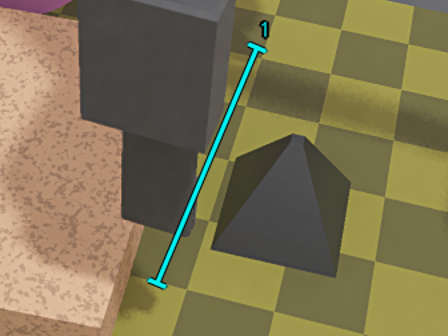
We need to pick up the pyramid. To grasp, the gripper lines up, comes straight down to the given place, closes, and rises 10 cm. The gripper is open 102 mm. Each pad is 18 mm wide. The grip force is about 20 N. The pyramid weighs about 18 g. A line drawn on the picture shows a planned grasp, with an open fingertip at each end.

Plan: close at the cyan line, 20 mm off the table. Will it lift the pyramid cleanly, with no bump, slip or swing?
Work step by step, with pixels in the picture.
Open fingertips: [157, 283] and [257, 47]
Way in: clear.
Between the pads: nothing. They close 6 mm to the side of it.
Answer: No.
